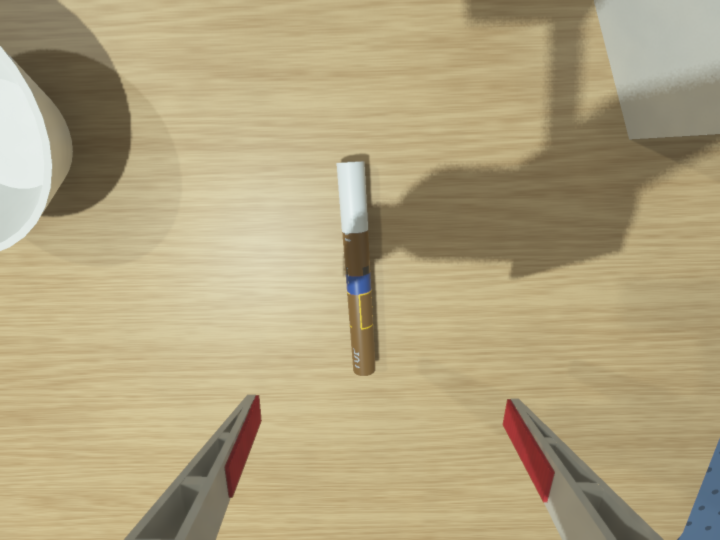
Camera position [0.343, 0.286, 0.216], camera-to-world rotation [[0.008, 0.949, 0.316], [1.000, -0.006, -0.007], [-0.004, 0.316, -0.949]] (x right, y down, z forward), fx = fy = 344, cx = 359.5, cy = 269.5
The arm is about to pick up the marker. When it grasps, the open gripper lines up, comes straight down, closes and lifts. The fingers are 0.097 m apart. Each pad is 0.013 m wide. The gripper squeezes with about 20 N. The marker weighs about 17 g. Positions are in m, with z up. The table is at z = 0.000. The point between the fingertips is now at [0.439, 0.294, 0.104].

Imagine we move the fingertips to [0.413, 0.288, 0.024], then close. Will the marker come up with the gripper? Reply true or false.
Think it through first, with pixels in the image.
Open fingertips: [283, 277] and [446, 280]
Their height above the table: 0.024 m
Way in: clear.
Between the pads: nothing. They close 0.008 m short of it.
Answer: false

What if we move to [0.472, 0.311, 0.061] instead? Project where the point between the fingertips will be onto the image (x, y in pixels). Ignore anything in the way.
[408, 402]

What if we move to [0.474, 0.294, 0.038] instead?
[375, 380]

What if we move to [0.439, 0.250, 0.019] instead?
[306, 315]

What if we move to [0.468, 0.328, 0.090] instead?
[454, 438]

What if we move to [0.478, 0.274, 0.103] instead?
[337, 479]

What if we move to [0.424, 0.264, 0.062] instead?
[318, 326]

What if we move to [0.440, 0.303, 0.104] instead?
[405, 411]

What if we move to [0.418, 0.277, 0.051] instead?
[345, 306]
